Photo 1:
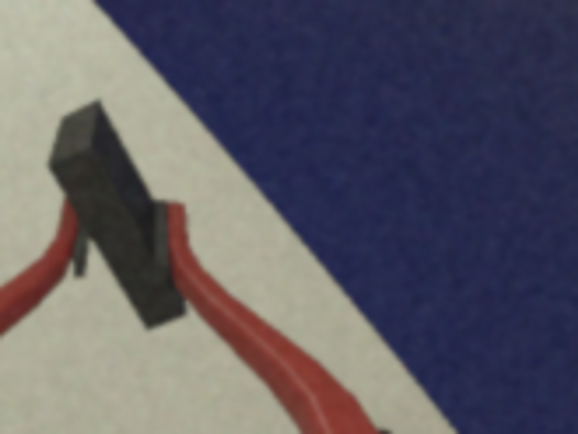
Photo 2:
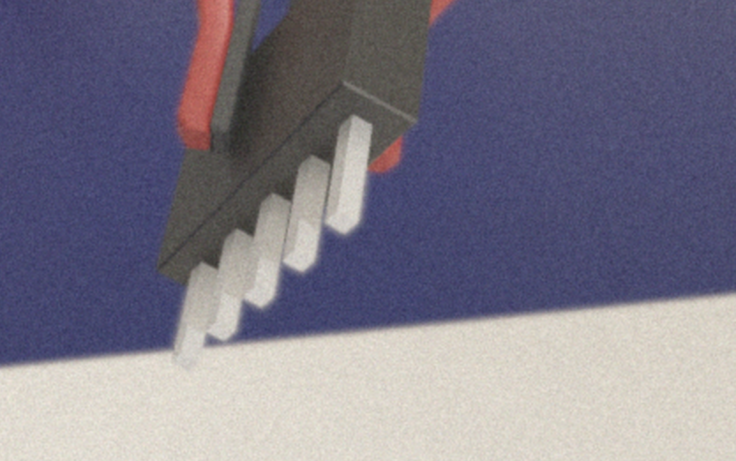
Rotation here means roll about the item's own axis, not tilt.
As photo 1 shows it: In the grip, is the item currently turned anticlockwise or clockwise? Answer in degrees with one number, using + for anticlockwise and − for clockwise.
30
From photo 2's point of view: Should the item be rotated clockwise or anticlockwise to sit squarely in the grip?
Anticlockwise
